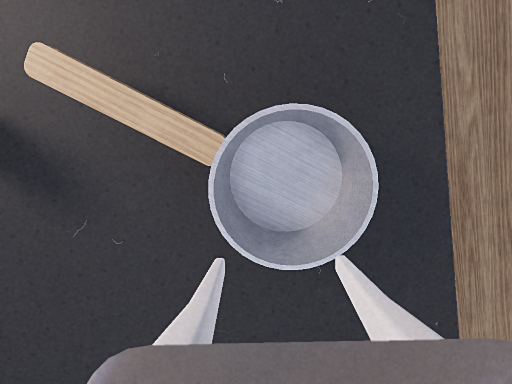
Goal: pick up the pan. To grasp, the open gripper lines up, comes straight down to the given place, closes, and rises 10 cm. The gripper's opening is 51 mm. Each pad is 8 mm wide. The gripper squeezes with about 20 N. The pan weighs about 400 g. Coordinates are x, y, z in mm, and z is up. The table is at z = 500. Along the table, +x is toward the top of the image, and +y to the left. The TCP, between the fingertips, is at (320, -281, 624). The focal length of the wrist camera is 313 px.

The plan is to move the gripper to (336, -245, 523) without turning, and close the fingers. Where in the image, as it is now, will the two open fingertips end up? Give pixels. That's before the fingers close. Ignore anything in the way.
(189, 187) and (256, 186)

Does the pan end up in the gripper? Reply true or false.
true

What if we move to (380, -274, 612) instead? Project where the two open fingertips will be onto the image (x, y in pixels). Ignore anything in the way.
(209, 131) and (321, 129)

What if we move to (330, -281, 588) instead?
(230, 220) and (320, 218)
